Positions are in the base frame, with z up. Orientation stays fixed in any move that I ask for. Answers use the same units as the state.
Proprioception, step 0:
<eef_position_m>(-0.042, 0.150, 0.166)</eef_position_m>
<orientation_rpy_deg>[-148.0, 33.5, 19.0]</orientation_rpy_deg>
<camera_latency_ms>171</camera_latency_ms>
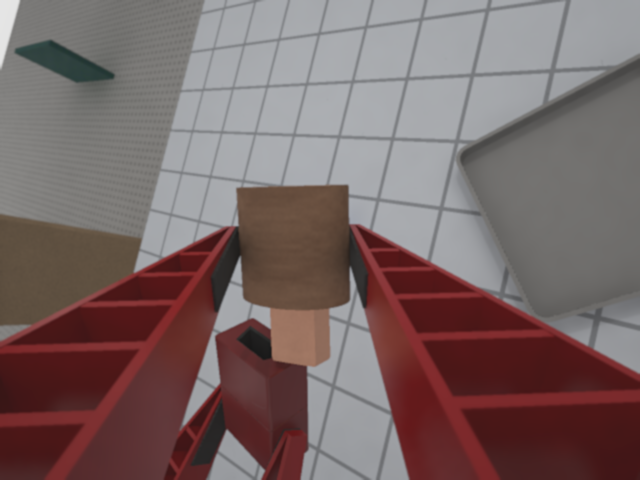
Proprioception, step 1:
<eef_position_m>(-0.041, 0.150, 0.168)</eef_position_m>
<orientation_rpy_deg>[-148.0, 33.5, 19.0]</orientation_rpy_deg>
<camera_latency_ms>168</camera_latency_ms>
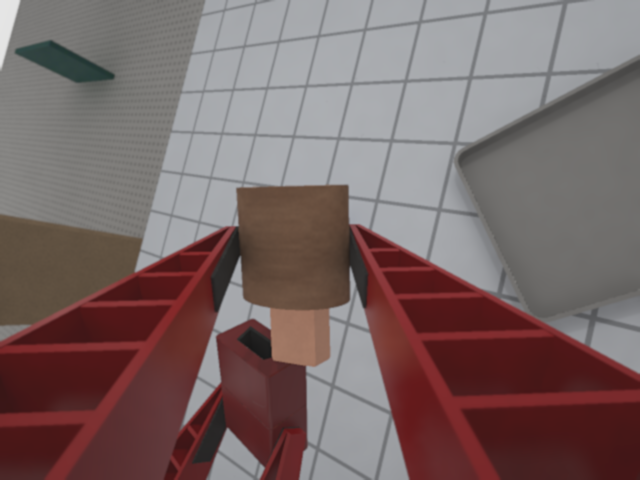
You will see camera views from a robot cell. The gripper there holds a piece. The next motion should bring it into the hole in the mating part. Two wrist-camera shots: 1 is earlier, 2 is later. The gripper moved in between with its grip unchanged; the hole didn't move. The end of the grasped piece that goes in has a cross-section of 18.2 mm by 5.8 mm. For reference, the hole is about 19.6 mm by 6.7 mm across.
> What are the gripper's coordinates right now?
(-0.041, 0.150, 0.168)
